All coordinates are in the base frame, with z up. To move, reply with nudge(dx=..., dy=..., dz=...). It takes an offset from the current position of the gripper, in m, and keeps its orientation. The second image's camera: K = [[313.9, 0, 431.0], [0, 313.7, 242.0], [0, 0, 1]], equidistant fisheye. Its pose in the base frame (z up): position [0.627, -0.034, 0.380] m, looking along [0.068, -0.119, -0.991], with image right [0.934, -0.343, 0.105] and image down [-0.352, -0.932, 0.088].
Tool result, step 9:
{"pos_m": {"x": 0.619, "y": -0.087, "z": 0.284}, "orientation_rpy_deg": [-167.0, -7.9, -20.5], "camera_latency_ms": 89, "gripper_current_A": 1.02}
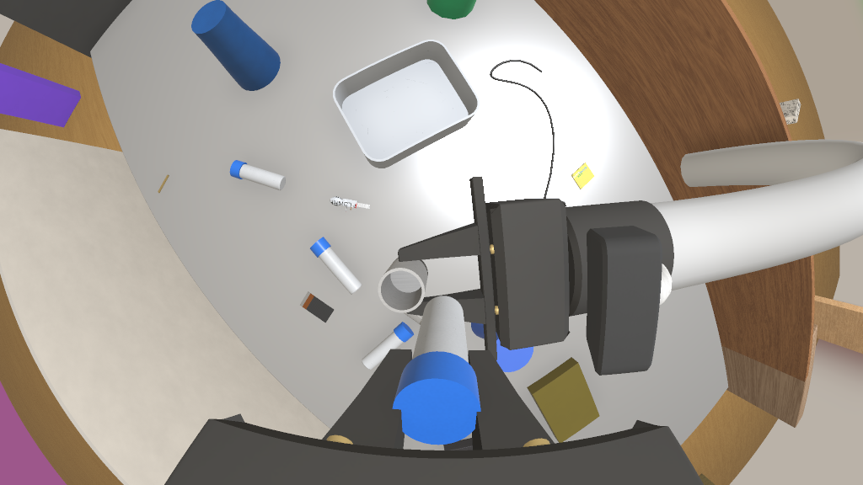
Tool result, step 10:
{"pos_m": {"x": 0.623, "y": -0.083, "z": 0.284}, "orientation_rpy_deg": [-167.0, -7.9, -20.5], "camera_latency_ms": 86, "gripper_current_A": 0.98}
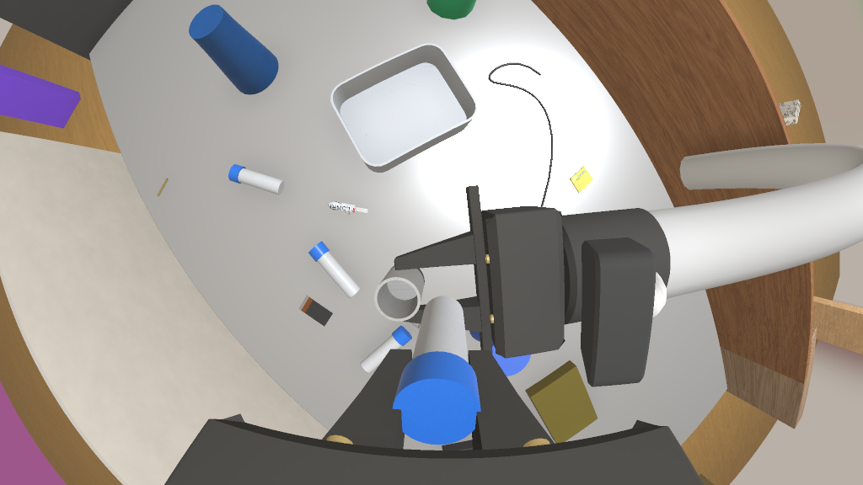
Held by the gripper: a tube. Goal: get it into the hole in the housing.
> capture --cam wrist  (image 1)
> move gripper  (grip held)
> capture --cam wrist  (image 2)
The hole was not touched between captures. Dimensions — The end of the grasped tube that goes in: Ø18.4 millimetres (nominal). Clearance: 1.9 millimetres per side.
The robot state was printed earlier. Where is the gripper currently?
{"x": 0.623, "y": -0.083, "z": 0.284}
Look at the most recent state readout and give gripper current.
0.98 A
